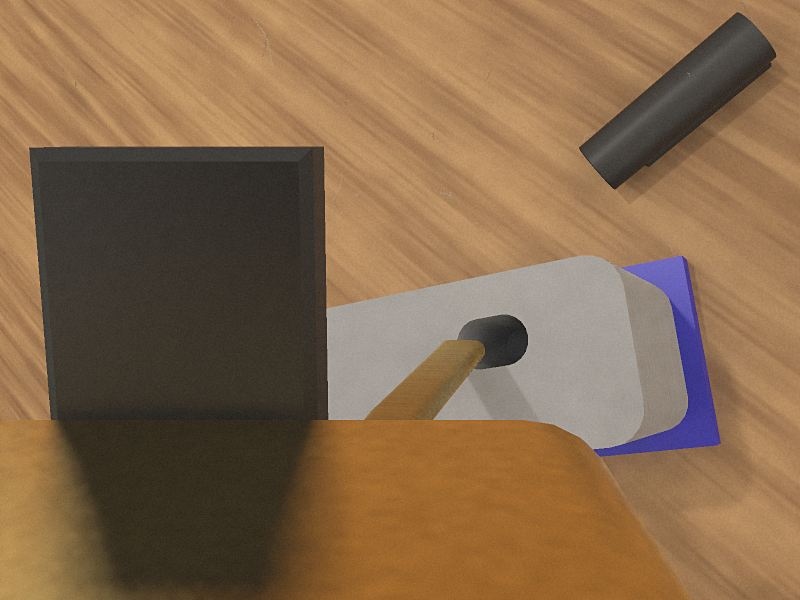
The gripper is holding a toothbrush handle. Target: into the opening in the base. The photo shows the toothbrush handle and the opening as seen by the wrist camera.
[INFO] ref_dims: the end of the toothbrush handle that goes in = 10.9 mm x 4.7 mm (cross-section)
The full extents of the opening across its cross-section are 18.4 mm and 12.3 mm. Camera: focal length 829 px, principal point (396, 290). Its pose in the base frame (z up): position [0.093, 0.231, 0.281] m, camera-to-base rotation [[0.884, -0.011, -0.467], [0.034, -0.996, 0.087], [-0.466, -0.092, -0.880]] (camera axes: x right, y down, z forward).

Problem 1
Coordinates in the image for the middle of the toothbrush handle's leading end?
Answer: (466, 345)
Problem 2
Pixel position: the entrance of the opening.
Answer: (491, 342)
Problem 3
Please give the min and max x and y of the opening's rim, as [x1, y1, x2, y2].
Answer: [456, 314, 528, 369]
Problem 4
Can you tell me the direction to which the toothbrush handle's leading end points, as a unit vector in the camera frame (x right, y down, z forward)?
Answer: [0.30, -0.17, 0.94]
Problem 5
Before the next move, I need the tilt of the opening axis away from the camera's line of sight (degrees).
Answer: 21
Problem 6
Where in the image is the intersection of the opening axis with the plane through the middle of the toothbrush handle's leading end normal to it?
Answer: (487, 341)
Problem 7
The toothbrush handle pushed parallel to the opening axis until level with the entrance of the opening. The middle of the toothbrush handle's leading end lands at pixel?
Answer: (471, 346)
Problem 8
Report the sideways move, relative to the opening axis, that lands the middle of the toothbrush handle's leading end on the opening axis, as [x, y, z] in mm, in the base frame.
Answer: [5.3, 1.1, 0.0]
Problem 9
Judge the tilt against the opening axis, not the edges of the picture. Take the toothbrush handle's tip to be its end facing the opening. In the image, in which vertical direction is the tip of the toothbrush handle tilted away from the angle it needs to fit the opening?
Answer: Up
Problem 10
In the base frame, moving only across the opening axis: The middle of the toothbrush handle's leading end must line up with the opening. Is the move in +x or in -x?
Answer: +x
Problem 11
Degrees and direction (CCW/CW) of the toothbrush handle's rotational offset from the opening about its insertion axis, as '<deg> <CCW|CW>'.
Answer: 11 CW
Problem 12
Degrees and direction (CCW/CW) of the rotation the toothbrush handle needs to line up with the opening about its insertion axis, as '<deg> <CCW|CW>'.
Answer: 11 CCW
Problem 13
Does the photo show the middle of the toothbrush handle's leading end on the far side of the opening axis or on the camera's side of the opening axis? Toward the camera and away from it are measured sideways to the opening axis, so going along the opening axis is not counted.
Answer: Far side
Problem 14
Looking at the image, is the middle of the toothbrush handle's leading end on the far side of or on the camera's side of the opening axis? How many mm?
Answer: 5 mm to the far side
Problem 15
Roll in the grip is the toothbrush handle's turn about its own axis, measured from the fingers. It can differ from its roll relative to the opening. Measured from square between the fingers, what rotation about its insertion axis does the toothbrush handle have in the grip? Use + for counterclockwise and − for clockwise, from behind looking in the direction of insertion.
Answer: 3°
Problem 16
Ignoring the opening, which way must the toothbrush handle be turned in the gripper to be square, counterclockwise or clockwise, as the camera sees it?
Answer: It must be turned clockwise in the gripper.
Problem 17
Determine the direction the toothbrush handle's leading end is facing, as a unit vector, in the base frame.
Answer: [-0.17, 0.27, -0.95]
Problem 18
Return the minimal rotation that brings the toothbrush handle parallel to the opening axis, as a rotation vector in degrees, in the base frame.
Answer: [-15, -10, 0]
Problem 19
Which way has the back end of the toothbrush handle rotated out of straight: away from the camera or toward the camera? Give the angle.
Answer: Toward the camera, 11°
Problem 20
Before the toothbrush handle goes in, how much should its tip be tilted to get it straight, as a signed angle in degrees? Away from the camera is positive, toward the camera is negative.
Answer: -11°
